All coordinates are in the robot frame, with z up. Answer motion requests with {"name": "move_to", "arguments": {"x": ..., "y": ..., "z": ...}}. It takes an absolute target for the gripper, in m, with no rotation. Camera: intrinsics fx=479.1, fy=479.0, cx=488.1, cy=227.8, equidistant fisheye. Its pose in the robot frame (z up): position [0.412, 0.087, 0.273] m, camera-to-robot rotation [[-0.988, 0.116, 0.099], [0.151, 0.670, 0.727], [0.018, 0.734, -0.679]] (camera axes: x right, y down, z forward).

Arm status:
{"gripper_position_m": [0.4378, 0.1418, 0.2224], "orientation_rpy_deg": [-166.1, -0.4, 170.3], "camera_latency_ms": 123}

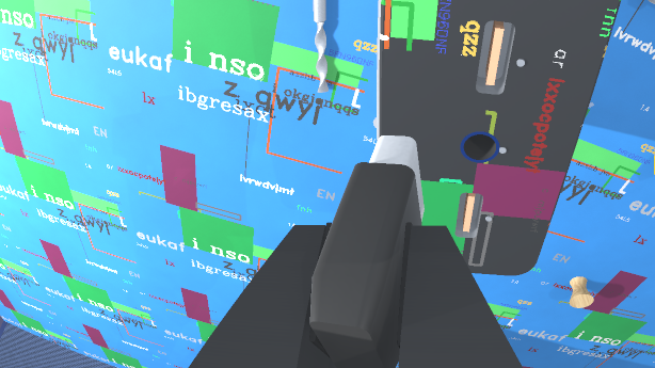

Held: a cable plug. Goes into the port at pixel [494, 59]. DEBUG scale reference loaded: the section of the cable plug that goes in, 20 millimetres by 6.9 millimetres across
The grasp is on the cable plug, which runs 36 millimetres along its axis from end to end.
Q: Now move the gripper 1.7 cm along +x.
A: {"name": "move_to", "arguments": {"x": 0.4548, "y": 0.1418, "z": 0.2224}}
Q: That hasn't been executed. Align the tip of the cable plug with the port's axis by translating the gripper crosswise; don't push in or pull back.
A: {"name": "move_to", "arguments": {"x": 0.4192, "y": 0.1407, "z": 0.2224}}
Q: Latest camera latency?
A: 123 ms
